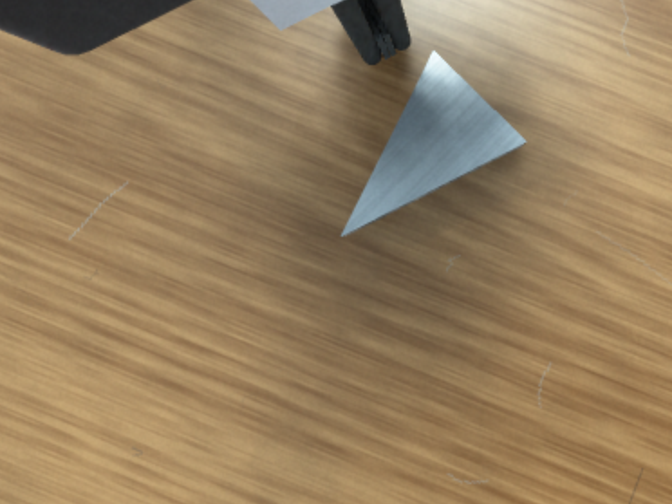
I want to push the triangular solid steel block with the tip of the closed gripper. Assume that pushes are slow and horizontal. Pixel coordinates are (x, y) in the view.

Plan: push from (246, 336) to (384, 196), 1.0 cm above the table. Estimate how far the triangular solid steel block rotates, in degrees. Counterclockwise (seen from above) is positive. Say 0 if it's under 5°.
0
